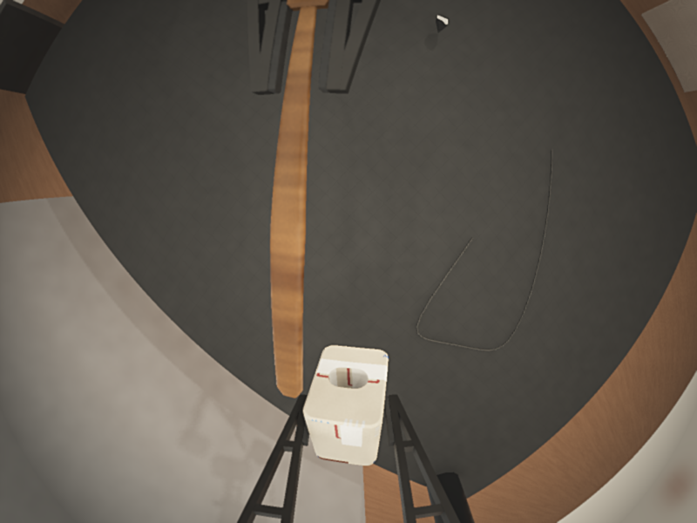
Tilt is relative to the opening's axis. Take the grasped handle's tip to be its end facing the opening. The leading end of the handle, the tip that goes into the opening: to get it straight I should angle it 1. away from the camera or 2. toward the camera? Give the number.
1
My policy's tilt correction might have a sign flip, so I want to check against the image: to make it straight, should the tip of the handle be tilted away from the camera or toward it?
The tip should be tilted away from the camera.
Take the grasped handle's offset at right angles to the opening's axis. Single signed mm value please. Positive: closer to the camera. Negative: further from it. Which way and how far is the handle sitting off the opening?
10.1
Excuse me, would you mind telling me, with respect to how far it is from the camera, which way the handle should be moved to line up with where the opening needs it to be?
Farther from the camera
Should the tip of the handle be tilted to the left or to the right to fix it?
The tip should be tilted to the right.
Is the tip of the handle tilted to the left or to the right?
The tip is tilted to the left.
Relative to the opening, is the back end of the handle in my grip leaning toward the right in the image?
Yes
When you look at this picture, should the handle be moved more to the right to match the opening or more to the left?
right
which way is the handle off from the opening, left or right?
left
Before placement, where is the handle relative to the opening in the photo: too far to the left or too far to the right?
It's too far to the left.
